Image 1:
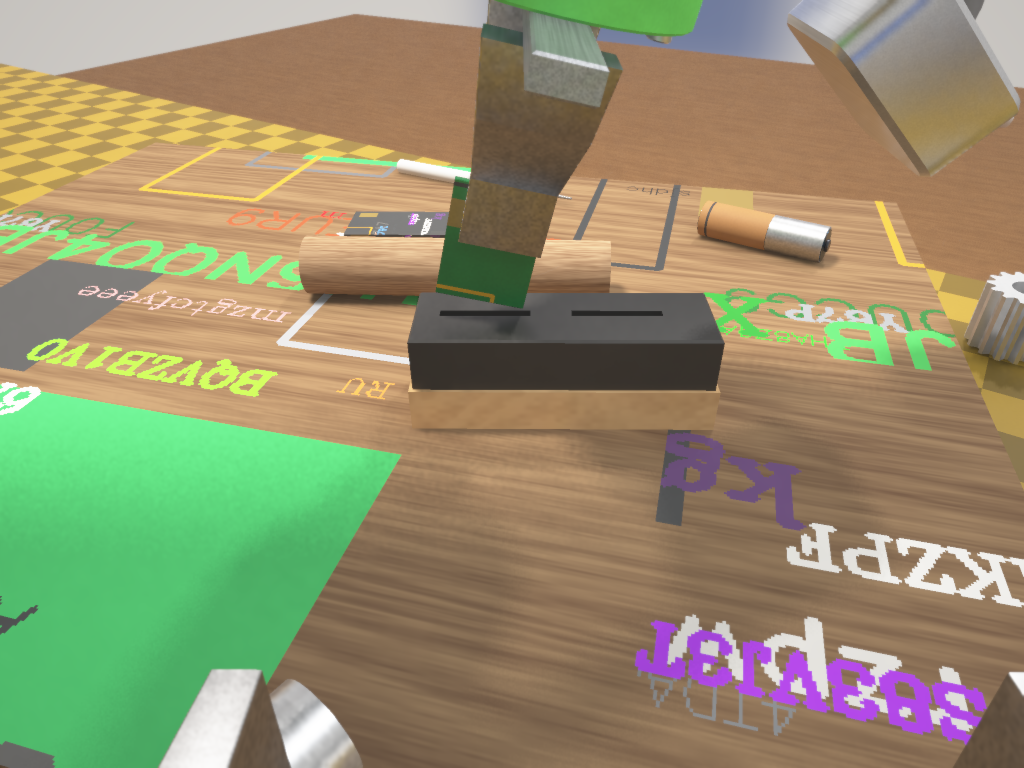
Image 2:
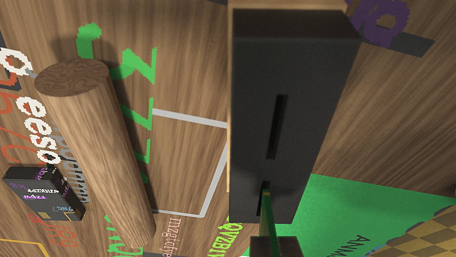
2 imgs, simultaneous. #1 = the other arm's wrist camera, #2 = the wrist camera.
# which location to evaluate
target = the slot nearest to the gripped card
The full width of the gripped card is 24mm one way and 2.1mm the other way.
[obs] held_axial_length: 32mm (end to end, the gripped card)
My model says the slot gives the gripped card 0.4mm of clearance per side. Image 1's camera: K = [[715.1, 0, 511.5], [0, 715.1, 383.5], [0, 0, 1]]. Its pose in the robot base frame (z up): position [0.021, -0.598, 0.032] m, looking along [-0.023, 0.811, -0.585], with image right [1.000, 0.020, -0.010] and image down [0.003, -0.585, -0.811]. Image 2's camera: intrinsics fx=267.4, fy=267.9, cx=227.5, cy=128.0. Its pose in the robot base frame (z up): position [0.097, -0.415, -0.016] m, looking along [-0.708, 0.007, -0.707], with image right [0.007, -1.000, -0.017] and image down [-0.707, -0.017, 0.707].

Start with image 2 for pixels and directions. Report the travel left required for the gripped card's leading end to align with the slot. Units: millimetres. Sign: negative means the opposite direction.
0
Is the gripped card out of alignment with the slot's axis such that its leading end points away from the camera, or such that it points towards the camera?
away
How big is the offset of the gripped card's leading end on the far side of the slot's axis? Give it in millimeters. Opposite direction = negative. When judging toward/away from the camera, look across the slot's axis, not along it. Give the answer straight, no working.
1
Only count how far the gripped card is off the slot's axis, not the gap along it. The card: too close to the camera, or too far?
Too far
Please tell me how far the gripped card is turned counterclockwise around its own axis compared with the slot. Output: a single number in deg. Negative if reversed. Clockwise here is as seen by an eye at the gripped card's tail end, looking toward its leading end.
1
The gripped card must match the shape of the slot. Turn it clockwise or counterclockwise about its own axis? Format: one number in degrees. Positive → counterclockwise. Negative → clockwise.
-1
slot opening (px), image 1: (485, 313)
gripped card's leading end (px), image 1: (479, 299)
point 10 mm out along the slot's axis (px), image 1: (483, 280)
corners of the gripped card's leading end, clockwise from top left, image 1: (435, 288), (522, 305), (522, 309), (435, 292)
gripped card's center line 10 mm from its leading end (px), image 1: (486, 266)
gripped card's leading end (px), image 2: (263, 213)
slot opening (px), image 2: (262, 199)
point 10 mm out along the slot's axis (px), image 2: (264, 226)
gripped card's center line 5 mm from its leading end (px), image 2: (264, 224)
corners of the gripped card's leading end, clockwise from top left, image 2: (262, 188), (268, 188), (264, 234), (258, 234)
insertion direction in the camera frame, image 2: [0.02, -0.71, 0.71]
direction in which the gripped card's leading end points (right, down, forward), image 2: [0.01, -0.53, 0.85]
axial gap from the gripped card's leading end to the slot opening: 4 mm
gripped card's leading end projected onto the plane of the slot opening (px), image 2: (262, 201)
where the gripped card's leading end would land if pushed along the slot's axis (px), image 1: (480, 313)
